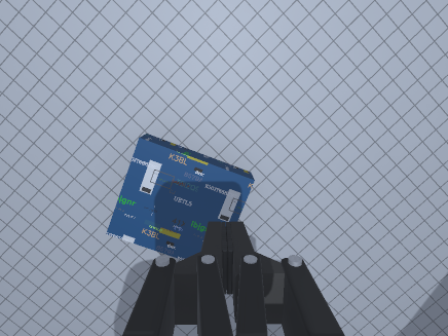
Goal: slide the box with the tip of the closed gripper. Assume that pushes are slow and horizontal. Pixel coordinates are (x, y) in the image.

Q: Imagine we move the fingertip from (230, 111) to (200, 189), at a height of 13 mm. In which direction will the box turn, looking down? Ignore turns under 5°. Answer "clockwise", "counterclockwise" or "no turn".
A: clockwise
